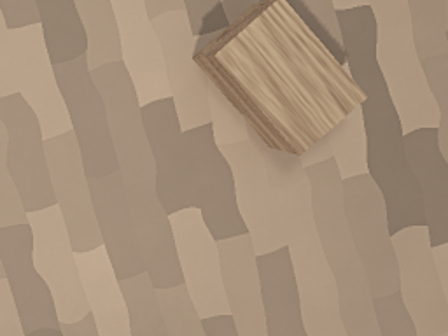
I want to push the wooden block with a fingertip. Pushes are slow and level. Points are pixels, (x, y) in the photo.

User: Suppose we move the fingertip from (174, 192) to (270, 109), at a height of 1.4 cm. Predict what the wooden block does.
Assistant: It slides, and turns counterclockwise by about 20° (seen from above).
